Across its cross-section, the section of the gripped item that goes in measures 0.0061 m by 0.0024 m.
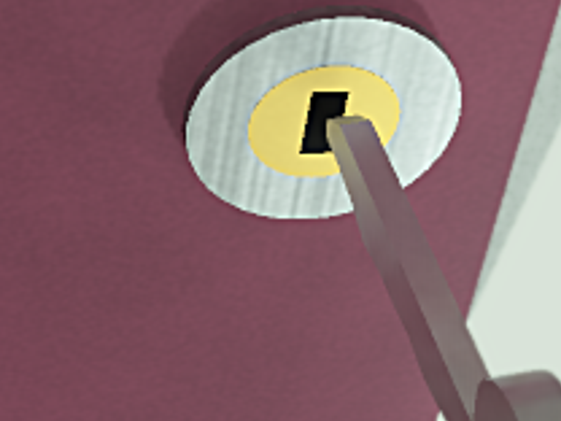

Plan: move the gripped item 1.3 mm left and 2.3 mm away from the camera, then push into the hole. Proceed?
No. Tilt the gripped item's tail end 4 degrees left, pivoting on its tip. Twist it 7 degrees clockwise, as seen from its tail end. Then make that move, and push it straight in.
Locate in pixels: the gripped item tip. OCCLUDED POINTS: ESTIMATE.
(342, 126)
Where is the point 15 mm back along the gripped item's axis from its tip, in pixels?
(407, 272)
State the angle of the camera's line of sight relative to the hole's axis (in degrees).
47
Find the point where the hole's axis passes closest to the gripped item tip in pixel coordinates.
(333, 150)
